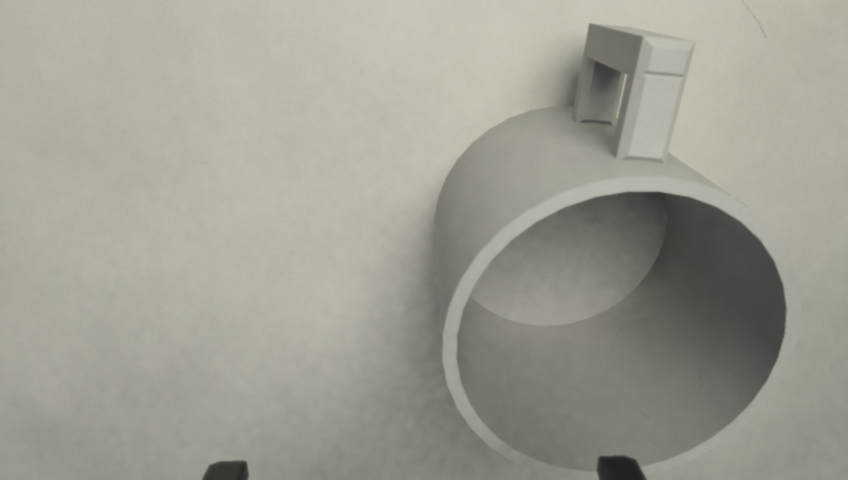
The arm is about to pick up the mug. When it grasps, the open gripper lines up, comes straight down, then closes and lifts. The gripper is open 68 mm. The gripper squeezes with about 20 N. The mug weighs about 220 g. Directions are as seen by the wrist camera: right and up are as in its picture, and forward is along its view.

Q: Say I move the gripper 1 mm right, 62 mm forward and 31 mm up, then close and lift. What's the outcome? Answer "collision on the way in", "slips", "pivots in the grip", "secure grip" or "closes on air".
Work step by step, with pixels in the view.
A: Open fingertips: (312, 286) and (541, 283)
Their height above the table: 46 mm
Way in: clear.
The fingers overlap it by 34 mm from their tips.
Width at the pads: 4 mm
Once gripped, the pads press on it head-on.
Weight: about 220 g
Center of mass: (577, 247), 43 mm horizontally from the middle of where it's gripped
The pads can hold that.
Answer: secure grip

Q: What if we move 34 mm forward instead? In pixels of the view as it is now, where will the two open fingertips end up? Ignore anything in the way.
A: (287, 417) and (558, 413)

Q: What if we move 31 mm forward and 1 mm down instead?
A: (285, 424) and (560, 420)

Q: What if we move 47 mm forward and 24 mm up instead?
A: (298, 313) and (547, 310)

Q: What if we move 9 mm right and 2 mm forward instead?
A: (295, 464) and (638, 459)

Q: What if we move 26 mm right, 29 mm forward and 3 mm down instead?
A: (388, 437) and (668, 433)
